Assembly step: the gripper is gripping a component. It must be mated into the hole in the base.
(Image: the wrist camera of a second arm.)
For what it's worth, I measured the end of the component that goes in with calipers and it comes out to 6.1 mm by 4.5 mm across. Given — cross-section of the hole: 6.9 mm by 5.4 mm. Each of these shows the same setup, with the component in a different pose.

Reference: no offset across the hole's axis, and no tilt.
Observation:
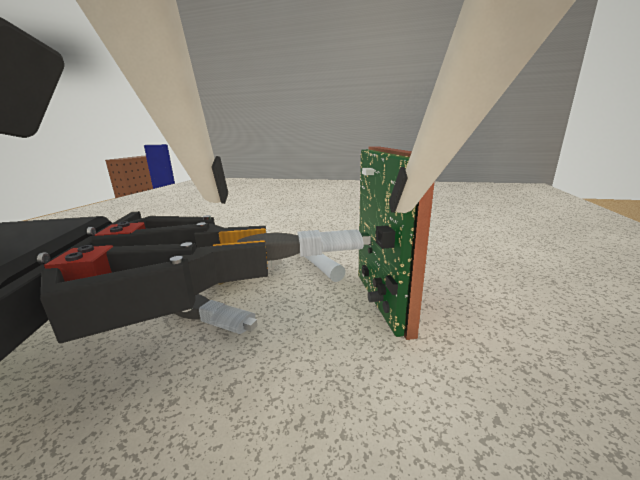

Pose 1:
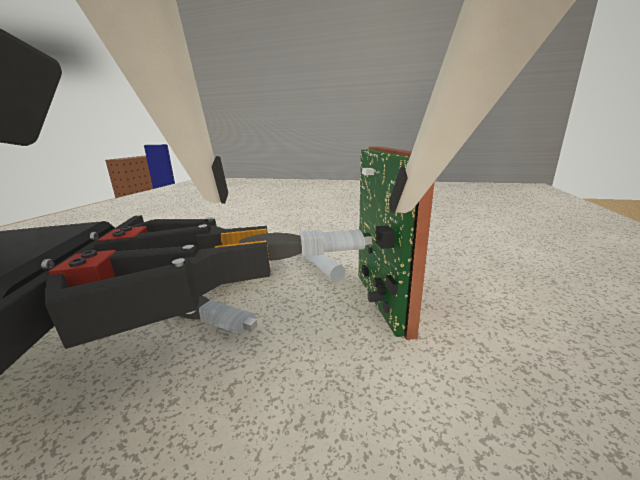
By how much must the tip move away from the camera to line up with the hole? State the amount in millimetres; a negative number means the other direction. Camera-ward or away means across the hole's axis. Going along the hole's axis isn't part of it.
0
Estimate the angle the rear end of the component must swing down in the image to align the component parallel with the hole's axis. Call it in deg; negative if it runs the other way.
0
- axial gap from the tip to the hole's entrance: 5 mm

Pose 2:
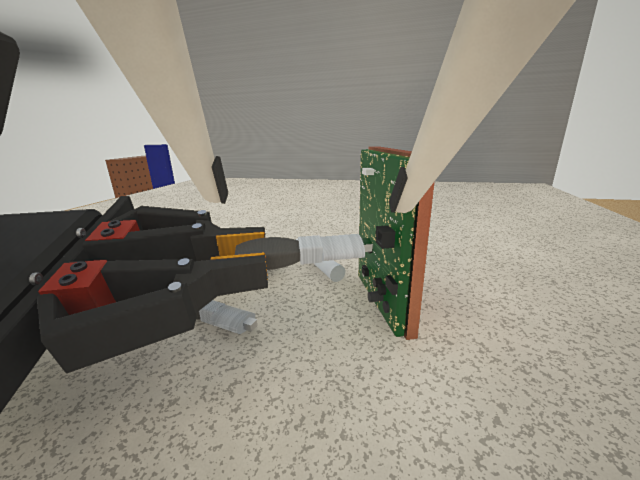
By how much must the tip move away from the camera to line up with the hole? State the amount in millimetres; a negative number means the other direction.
+4
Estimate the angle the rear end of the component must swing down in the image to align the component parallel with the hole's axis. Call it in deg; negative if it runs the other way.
0
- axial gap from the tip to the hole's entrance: 6 mm

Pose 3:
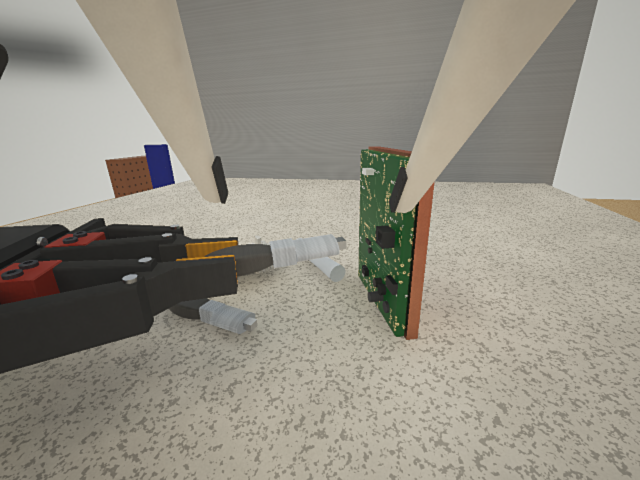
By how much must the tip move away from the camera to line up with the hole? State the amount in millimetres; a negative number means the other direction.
+4
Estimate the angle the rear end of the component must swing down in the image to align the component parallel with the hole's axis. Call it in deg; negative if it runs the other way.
-4
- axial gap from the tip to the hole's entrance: 20 mm

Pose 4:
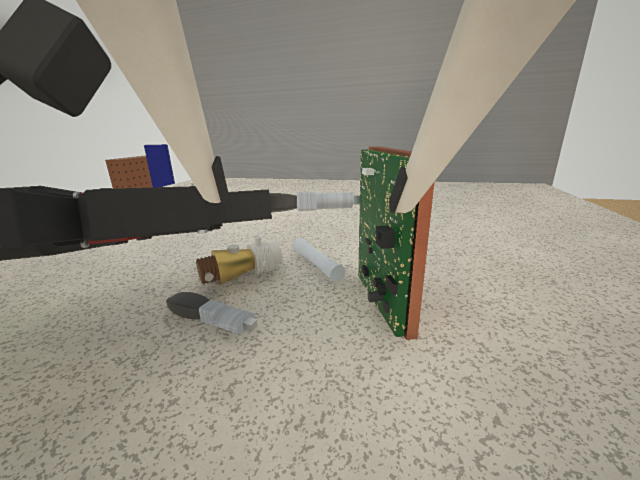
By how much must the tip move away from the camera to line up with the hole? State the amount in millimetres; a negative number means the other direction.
-18
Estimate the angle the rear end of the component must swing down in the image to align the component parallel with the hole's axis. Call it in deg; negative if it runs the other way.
+2
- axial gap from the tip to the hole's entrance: 4 mm

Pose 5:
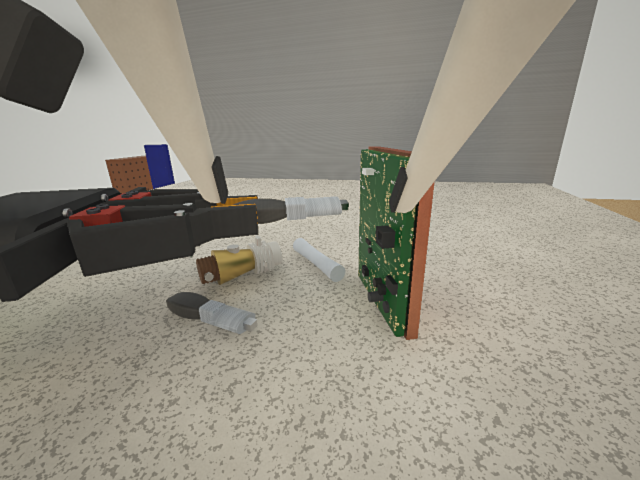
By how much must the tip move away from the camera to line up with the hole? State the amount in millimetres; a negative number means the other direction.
-24
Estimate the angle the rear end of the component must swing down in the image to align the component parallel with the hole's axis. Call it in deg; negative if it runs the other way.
0
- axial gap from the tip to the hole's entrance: 10 mm

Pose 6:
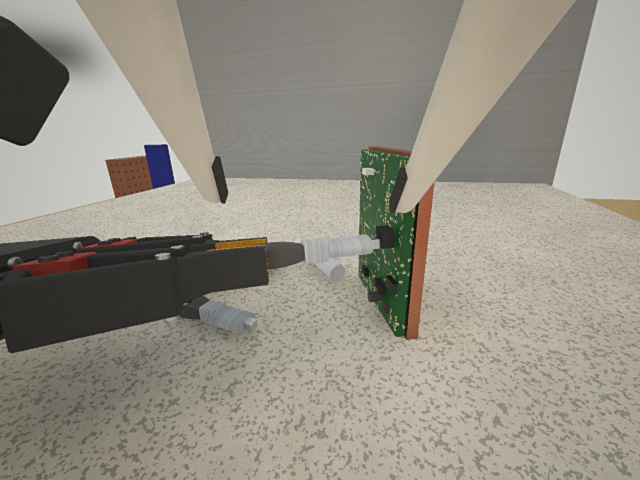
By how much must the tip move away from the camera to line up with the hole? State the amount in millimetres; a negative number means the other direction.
+11
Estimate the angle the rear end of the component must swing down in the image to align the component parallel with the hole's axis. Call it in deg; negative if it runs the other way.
-2
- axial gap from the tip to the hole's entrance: 5 mm

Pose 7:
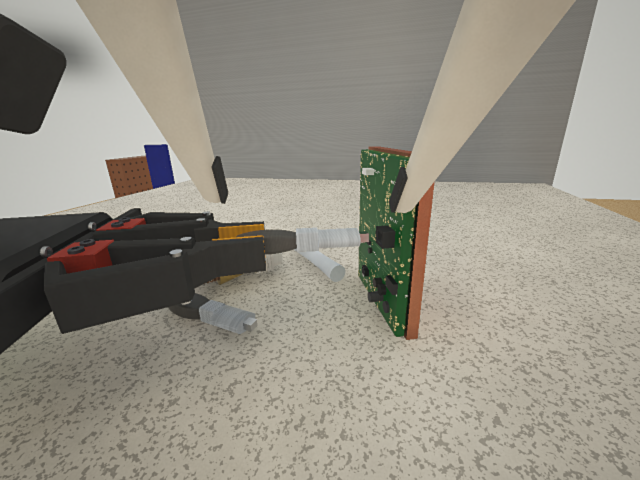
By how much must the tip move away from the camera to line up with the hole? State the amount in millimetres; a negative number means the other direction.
+2
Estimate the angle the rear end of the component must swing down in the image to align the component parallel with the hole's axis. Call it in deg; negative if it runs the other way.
+2
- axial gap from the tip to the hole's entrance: 7 mm
